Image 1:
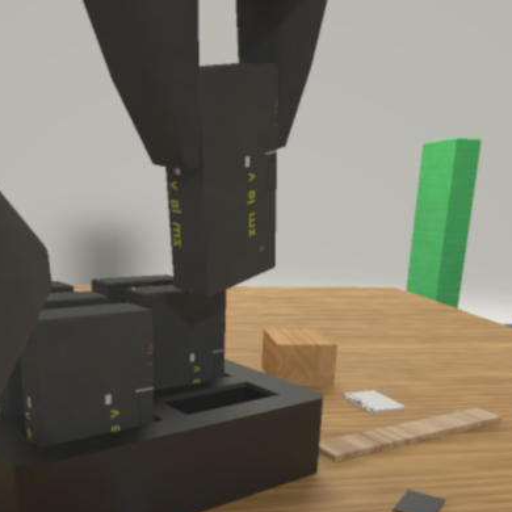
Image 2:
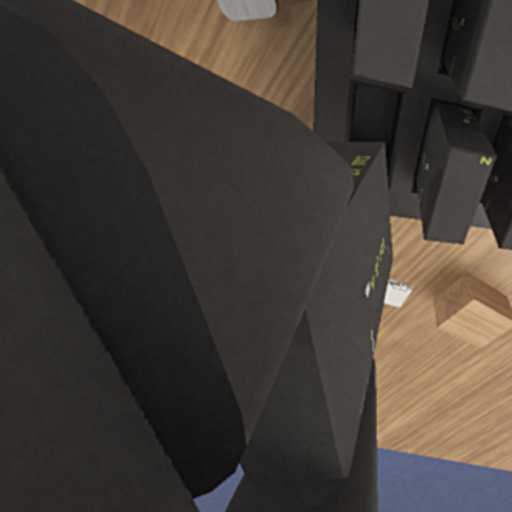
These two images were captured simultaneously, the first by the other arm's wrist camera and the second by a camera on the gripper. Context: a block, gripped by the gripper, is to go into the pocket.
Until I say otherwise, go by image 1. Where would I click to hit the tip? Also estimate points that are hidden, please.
x=226, y=278
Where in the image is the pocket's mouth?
x=219, y=396
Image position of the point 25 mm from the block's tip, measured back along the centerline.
x=224, y=213
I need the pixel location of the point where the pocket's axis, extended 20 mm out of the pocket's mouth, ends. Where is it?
x=220, y=349
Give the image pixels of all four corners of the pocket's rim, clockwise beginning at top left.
x=161, y=399, x=246, y=382, x=275, y=394, x=188, y=413
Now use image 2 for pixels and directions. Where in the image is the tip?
x=363, y=204
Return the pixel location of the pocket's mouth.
x=372, y=140
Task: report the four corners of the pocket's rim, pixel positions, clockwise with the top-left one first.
x=353, y=84, x=403, y=95, x=387, y=186, x=344, y=179
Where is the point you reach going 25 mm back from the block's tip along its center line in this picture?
x=346, y=240
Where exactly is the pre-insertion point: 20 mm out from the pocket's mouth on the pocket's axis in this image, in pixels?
x=370, y=161
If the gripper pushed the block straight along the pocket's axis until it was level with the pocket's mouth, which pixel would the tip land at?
x=369, y=142
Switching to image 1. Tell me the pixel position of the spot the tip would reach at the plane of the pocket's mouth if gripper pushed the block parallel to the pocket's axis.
x=223, y=396
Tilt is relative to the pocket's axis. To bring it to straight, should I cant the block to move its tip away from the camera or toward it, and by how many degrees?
Tip toward the camera, 12.7°
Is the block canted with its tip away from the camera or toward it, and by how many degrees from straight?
Tip away from the camera, 12.7°
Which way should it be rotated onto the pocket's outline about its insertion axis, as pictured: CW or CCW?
CW
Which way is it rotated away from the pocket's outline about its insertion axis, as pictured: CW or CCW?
CCW
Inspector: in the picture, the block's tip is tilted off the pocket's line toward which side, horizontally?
Right
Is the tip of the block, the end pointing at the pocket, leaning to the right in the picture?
Yes
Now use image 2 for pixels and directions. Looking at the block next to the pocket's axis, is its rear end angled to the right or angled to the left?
left
